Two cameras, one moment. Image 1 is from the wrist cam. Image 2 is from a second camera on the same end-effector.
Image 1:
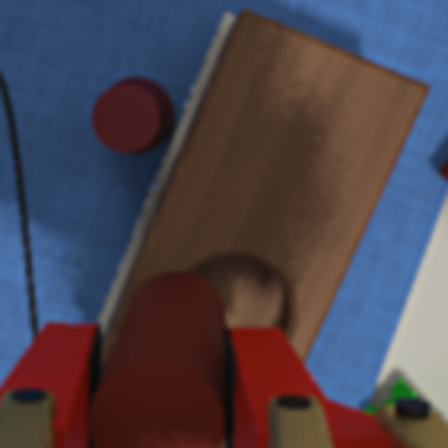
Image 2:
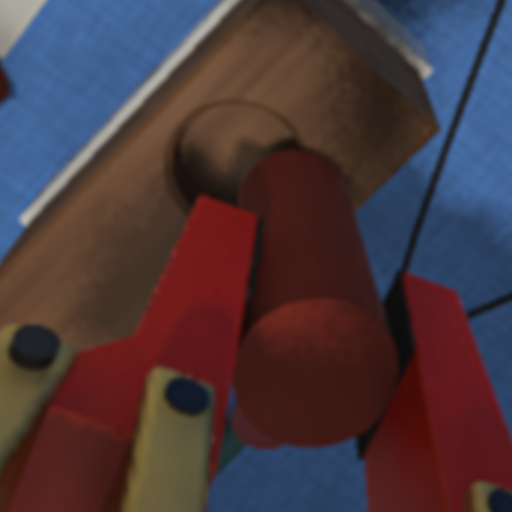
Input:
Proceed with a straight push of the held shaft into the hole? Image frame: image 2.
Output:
No. Tilt the held shaft's rear end 5 degrees left and 3 degrees away from the camera, pivoting on its tip. Shift the held shaft 12 mm left and 3 mm toward the camera. Then push it straight in.

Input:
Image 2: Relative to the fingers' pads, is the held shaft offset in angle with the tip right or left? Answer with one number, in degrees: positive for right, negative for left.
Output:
-4
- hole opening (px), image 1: [232, 315]
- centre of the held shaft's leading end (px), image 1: [176, 318]
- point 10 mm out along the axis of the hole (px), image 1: [236, 326]
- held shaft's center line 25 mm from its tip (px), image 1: [168, 358]
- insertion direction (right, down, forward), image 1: [0.02, -0.16, 0.99]
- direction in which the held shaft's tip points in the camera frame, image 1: [0.09, -0.24, 0.97]
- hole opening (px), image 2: [236, 168]
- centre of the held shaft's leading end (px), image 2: [293, 202]
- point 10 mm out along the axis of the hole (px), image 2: [230, 191]
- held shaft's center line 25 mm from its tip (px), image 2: [301, 265]
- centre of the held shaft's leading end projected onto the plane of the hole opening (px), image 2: [294, 191]
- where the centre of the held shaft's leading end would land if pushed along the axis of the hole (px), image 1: [176, 313]

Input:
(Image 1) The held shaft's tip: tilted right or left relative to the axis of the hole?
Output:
right
